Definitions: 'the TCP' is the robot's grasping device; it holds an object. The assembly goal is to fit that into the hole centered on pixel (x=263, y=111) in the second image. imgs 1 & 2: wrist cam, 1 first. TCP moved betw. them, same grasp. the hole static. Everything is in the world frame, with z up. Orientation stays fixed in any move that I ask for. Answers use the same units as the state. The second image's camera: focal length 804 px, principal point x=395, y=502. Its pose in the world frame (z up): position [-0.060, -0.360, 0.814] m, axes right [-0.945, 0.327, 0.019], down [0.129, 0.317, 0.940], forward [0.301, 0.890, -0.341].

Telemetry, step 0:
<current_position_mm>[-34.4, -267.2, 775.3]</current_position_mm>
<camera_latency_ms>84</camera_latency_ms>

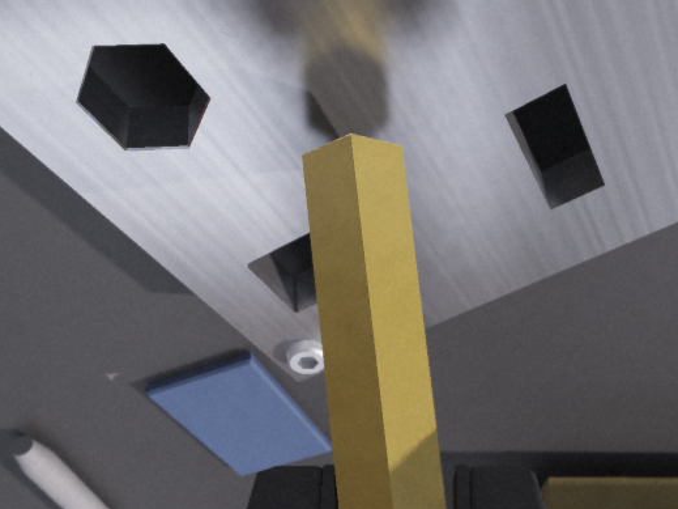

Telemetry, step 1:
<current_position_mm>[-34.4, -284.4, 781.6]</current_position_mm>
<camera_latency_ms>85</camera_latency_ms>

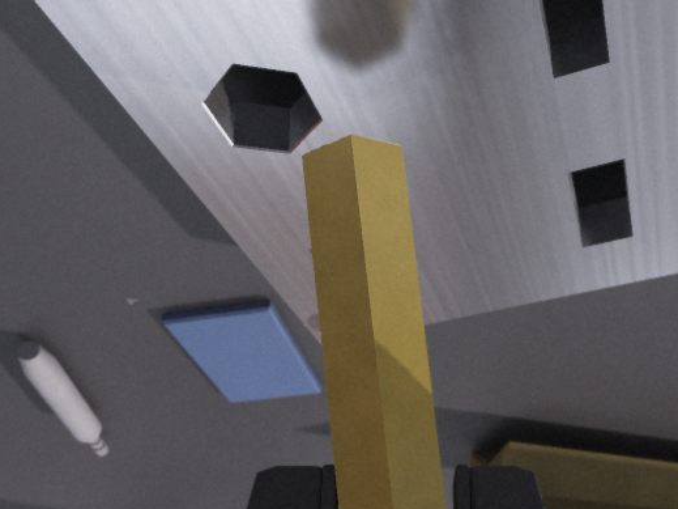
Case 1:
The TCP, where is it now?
[-34.4, -284.4, 781.6]

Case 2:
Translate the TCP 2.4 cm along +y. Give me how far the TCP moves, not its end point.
[0.0, 24.0, 0.0]

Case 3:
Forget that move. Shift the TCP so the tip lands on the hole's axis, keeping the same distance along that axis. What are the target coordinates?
[-23.2, -285.2, 781.6]

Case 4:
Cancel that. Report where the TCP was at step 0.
[-34.4, -267.2, 775.3]
